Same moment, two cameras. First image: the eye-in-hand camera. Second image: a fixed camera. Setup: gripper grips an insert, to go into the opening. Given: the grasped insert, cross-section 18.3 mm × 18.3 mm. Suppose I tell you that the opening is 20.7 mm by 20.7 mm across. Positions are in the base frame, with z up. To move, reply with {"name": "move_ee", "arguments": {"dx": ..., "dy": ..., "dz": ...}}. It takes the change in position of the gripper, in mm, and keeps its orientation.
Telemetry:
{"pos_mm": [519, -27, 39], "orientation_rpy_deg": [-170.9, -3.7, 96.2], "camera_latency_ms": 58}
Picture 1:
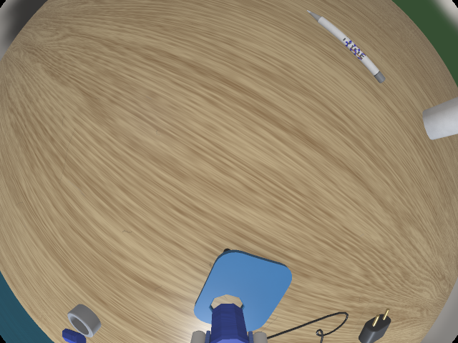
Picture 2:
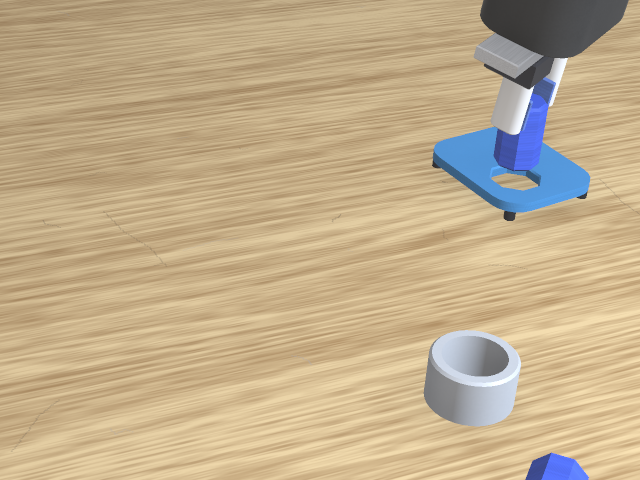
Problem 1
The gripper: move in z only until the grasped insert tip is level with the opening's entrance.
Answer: {"name": "move_ee", "arguments": {"dx": 0, "dy": 0, "dz": -7}}
